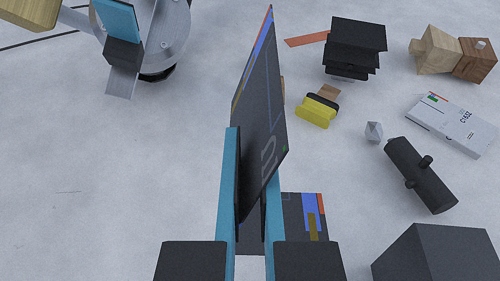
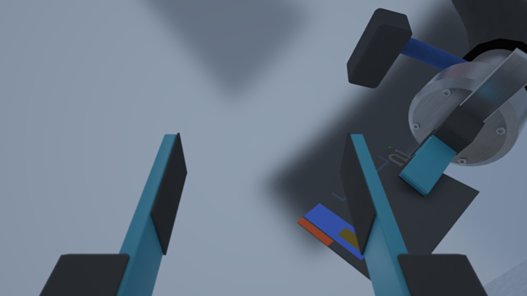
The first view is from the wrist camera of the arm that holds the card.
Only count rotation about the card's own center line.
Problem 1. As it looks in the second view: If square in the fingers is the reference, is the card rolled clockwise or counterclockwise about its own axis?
counterclockwise
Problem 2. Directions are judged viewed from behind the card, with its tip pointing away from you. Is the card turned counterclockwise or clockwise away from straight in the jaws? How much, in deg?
clockwise, 20 degrees
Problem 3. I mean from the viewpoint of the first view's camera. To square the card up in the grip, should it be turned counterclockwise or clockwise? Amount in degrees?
counterclockwise, 20 degrees
